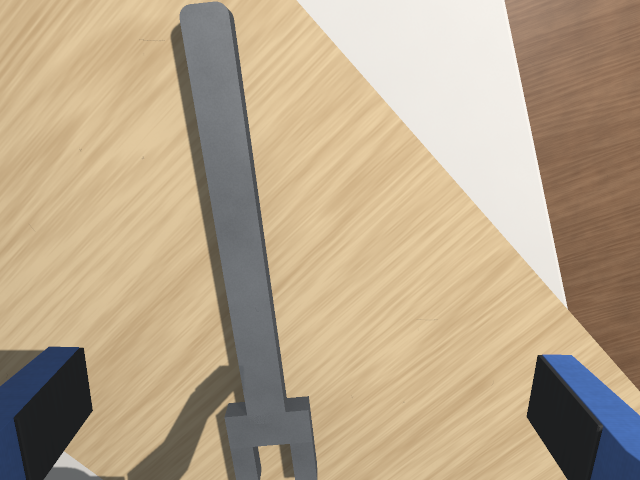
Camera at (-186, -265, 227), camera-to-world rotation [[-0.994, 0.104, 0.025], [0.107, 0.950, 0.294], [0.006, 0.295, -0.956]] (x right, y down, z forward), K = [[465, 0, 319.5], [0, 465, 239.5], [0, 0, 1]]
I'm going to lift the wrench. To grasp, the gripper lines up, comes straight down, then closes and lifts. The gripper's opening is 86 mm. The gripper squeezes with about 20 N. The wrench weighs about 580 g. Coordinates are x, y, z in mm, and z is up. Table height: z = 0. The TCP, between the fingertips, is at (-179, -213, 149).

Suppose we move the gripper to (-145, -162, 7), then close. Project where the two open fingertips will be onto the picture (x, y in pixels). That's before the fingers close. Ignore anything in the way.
(178, 311) and (343, 313)

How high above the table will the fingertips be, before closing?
7 mm

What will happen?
It's held firmly, and lifts cleanly.

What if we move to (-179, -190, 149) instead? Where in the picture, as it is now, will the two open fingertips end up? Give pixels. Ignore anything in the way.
(115, 471) and (528, 476)

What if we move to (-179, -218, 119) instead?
(138, 292) and (480, 298)
